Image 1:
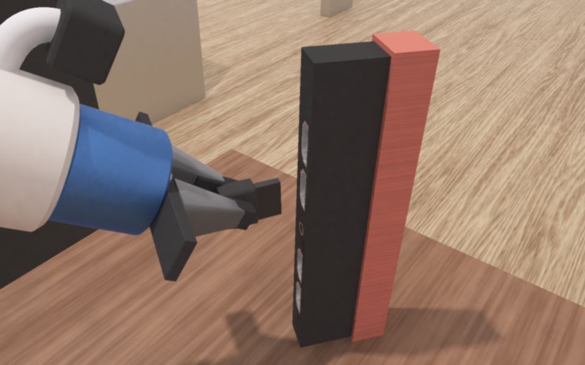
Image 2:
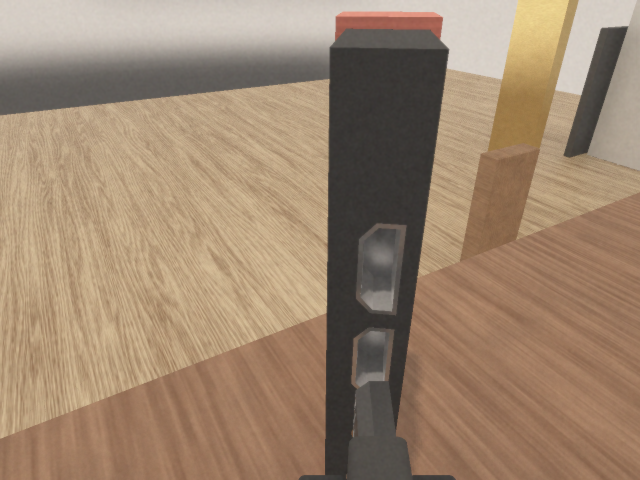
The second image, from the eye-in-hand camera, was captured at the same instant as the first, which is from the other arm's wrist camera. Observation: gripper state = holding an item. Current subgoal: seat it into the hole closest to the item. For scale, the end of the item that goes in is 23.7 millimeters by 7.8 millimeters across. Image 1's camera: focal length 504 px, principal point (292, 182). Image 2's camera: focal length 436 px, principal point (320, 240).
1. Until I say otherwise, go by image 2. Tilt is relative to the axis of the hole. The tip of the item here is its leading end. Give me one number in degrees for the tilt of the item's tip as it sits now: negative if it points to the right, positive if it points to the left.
+6°

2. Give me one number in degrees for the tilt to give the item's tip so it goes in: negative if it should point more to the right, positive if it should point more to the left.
-6°

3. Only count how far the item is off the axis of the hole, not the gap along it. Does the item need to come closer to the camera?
Yes.

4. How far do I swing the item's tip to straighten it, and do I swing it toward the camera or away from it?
2°, away from the camera

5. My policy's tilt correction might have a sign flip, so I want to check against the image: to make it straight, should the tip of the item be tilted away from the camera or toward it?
The tip should be tilted away from the camera.

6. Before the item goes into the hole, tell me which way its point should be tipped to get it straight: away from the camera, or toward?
Away
